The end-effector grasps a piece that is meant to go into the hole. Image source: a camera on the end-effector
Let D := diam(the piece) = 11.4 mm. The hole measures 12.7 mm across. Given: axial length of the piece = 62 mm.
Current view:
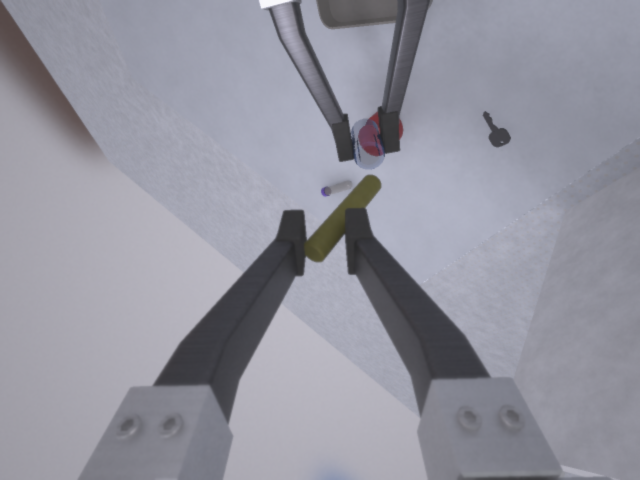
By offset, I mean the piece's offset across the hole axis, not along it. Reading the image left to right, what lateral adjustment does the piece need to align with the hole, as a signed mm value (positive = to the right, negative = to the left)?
+1 mm

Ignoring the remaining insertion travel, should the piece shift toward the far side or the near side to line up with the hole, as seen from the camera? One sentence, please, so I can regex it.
It should shift toward the near side.

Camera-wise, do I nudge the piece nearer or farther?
nearer

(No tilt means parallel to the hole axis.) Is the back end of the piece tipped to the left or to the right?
left
